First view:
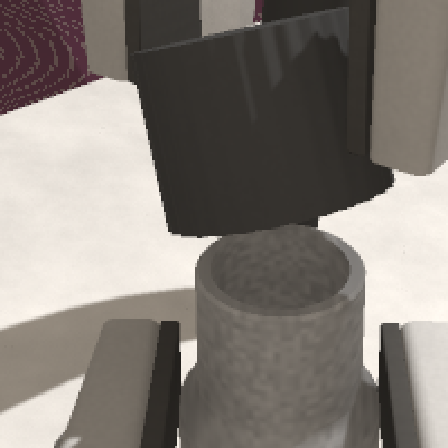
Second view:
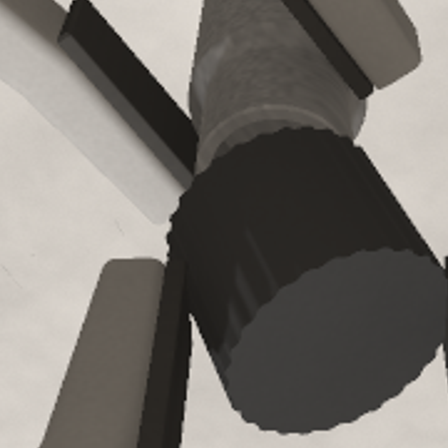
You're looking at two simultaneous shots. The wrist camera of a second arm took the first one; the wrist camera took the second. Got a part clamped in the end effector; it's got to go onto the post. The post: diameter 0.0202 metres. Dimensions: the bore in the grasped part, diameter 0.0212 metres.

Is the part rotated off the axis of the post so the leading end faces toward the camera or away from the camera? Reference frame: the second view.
toward

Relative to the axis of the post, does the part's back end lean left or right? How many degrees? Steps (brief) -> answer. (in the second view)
Leading end at (273,216)
20 mm back along its center line: (340,339)
If it were straight, that would be at (269,326)
The difference has a component of 72.2 px right
At about 9.44 px/mm, that's 72.2 / 9.44 = 7.6 mm
Its back end leans asin(7.6 / 20) = 22° that way, so its leading end points left
Final answer: right, 22 degrees
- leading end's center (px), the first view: (281,204)
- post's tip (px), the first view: (280,267)
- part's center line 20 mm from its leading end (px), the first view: (244,35)
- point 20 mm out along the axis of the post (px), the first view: (281,115)
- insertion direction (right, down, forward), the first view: [0.00, 0.94, 0.35]
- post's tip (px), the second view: (275,176)
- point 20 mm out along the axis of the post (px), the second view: (272,275)
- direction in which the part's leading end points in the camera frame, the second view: [-0.38, -0.49, 0.79]
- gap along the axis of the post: 8.5 mm
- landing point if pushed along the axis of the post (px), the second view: (274,177)
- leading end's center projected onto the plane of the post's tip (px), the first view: (281,266)

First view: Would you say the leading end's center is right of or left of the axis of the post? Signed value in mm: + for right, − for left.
0.1
